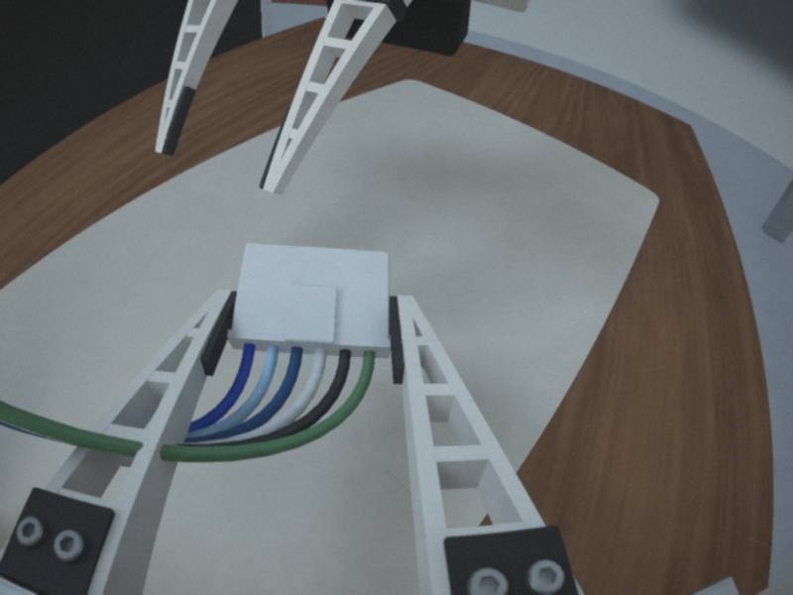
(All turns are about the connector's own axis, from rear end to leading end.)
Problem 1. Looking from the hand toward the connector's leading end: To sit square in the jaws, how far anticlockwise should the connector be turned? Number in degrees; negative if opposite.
4

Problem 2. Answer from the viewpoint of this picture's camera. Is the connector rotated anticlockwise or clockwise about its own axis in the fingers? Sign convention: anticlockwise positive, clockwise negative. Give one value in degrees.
-4

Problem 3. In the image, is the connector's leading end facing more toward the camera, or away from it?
Away
